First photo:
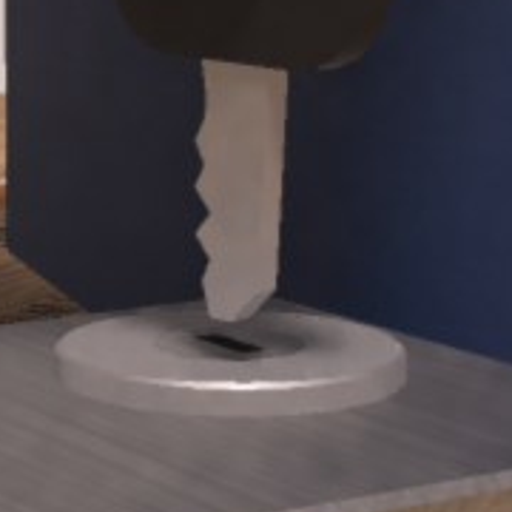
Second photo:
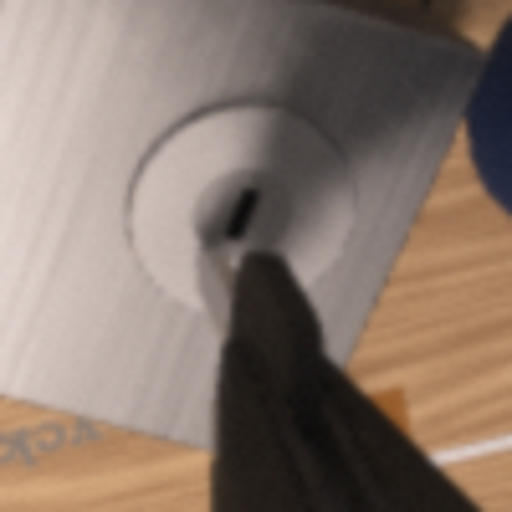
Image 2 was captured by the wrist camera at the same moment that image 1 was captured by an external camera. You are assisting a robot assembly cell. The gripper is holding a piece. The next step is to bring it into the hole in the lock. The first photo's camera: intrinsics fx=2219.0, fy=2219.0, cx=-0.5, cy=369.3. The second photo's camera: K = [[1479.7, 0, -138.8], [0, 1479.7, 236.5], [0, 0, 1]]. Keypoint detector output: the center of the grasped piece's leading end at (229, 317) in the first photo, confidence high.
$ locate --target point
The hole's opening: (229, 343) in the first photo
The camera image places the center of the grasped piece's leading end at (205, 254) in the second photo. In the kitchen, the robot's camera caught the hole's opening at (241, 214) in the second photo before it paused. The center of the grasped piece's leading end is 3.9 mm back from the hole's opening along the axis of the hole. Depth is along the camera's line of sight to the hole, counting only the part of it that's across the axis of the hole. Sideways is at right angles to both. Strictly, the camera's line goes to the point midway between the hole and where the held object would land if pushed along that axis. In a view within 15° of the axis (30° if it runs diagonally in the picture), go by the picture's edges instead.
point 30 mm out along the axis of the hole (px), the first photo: (234, 7)
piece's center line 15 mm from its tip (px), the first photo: (238, 145)
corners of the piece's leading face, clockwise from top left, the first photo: (209, 316), (229, 312), (249, 317), (230, 321)
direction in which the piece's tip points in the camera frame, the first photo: [-0.02, 0.96, 0.26]
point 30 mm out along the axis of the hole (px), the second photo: (301, 306)
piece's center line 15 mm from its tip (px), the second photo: (229, 304)
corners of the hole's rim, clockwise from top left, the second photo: (243, 186), (262, 191), (240, 242), (221, 237)
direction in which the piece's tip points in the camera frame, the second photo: [0.01, -0.42, 0.91]
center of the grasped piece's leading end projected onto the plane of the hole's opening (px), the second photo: (200, 243)
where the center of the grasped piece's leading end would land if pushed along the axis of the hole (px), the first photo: (229, 360)

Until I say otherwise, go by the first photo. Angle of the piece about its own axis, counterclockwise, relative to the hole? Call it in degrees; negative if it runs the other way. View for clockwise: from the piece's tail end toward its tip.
15

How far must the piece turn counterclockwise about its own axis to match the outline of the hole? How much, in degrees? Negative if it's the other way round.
-15

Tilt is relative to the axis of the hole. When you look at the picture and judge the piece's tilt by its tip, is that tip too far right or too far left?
The tip is too far left.

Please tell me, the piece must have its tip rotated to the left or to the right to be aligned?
To the right.

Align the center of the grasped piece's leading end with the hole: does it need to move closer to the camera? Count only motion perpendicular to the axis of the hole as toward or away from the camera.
no

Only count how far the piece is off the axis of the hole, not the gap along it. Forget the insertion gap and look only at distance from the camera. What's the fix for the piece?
Move it away from the camera.
